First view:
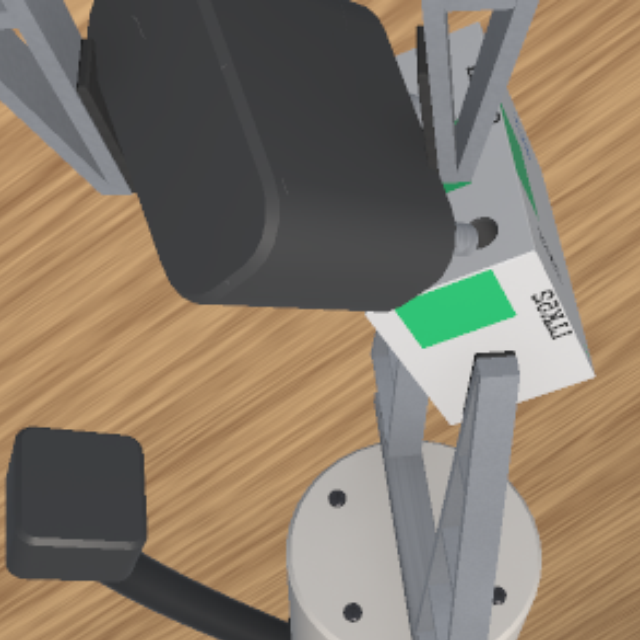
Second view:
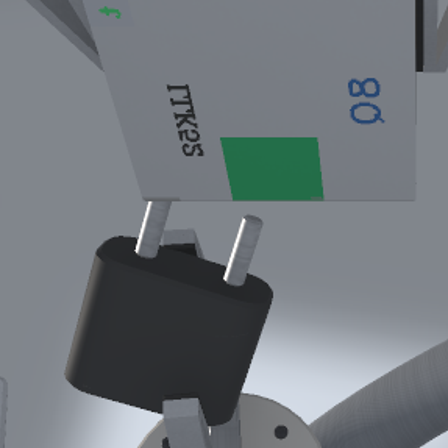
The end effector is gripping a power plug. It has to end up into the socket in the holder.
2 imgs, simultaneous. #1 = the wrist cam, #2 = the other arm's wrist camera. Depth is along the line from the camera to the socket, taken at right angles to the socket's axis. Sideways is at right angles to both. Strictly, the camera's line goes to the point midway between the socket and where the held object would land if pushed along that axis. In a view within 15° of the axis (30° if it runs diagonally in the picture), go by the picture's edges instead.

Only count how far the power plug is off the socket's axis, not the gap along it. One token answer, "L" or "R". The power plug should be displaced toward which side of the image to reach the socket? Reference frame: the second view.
R
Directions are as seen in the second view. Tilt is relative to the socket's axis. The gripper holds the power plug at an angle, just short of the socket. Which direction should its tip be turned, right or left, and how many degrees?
Left, 27 degrees
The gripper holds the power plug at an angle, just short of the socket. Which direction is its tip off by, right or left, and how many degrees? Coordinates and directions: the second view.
Right, 27 degrees
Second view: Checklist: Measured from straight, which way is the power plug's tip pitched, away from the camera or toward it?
The tip is pitched 18° away from the camera.
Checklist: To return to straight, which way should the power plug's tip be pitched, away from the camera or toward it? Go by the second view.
The tip should be pitched 18° toward the camera.
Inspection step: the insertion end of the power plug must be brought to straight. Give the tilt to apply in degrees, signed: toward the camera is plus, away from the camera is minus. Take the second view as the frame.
18°
